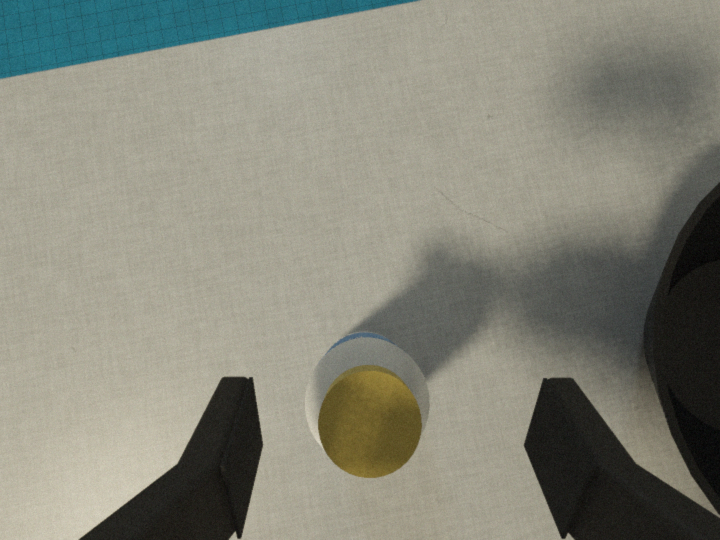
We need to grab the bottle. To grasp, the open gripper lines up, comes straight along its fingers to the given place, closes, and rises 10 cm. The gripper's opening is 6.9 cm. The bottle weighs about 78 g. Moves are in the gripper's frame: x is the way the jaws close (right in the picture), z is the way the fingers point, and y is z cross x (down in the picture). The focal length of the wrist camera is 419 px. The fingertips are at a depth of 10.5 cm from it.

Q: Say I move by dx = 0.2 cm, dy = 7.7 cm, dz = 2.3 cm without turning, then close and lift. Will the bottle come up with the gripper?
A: No.

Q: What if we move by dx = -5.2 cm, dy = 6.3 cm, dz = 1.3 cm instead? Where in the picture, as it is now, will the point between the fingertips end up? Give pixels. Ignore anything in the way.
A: [235, 510]
